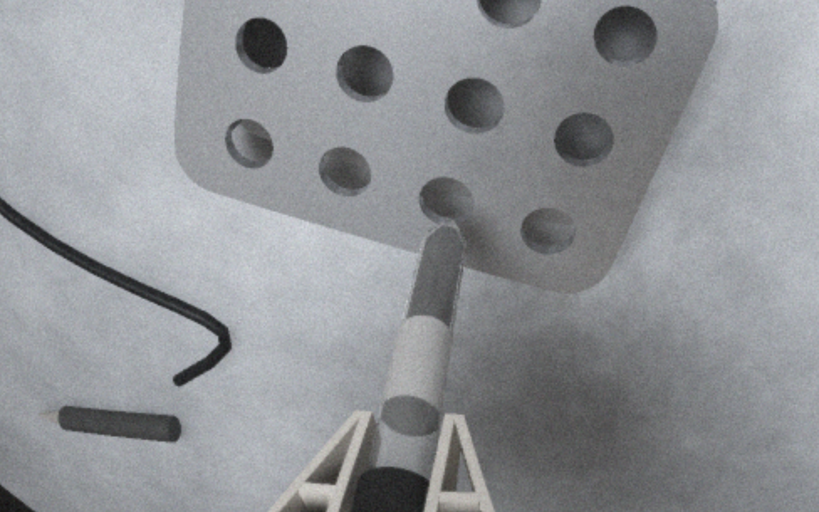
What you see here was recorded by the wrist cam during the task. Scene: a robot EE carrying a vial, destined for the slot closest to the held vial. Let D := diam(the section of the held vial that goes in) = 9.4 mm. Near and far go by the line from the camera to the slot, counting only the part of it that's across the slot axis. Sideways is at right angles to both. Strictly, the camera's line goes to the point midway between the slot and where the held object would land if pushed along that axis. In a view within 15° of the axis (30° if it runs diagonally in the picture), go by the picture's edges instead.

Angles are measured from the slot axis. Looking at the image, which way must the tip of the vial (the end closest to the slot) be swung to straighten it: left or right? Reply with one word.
right
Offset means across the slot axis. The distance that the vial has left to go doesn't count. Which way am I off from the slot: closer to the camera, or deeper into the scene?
Closer to the camera.
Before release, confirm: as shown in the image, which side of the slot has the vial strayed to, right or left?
Right
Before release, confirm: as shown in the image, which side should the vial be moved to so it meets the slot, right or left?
Left
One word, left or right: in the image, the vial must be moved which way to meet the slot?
left
